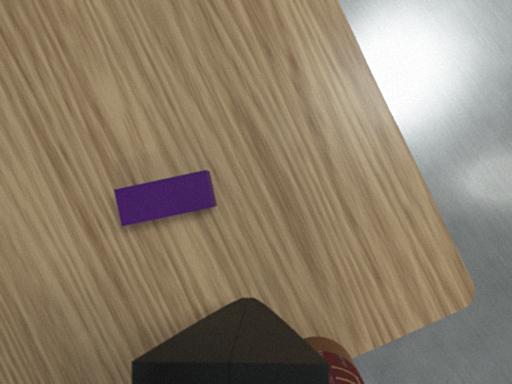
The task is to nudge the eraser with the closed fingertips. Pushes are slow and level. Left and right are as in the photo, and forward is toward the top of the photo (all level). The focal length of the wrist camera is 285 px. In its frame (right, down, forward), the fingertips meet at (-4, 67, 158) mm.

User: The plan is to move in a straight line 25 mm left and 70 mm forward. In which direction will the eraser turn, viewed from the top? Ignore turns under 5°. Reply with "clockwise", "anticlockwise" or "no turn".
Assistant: anticlockwise

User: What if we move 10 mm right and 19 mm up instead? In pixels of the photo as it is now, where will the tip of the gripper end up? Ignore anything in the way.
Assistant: (266, 328)

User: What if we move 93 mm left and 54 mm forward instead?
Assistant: (84, 214)

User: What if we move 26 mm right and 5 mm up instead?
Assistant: (296, 317)
